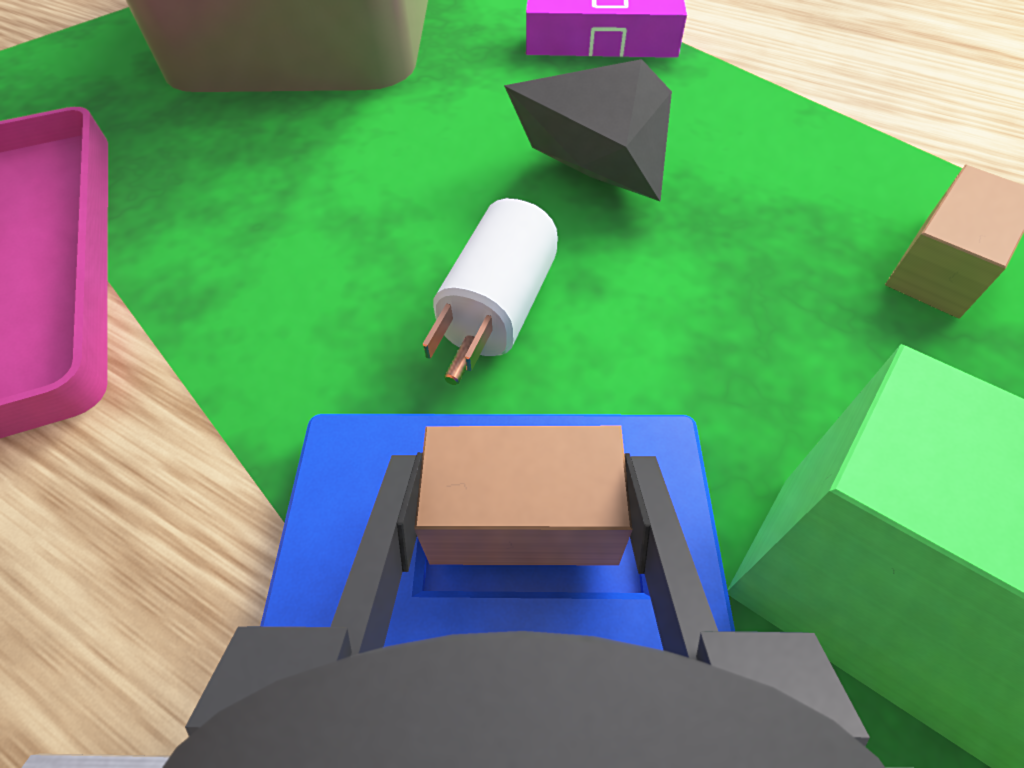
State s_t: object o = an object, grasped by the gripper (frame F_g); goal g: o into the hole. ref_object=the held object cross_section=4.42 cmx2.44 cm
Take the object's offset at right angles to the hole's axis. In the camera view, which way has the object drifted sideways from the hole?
To the left

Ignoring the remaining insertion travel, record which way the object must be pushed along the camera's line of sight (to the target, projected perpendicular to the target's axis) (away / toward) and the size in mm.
Toward, 1.1 mm

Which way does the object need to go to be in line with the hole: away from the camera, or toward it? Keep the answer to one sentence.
It needs to go toward the camera.
